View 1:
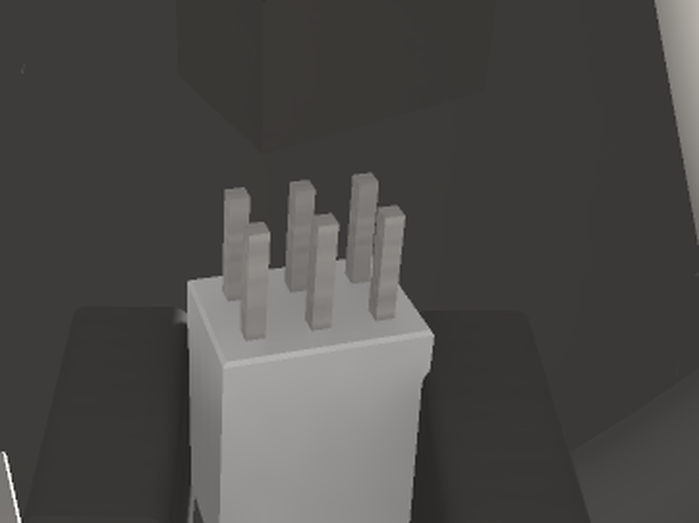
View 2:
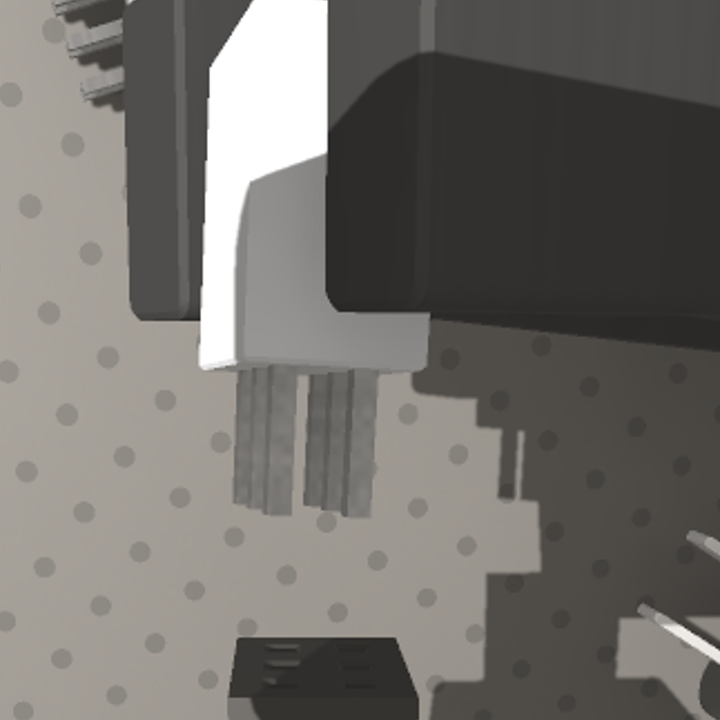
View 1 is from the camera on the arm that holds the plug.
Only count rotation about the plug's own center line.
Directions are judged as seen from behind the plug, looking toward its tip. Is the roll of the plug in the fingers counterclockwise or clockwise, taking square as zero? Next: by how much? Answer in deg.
Clockwise, 17°
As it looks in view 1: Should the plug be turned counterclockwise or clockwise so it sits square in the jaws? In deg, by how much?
Clockwise, 17°
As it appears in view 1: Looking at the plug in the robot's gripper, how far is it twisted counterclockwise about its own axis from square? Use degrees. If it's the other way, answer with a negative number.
17
